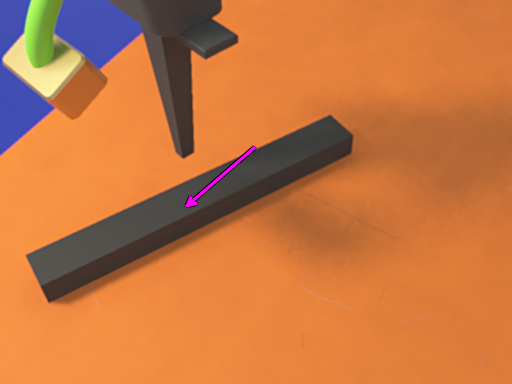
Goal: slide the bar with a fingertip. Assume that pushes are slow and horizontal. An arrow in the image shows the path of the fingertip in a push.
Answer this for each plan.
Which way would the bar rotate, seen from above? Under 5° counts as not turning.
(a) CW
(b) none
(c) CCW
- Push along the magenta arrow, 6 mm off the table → b
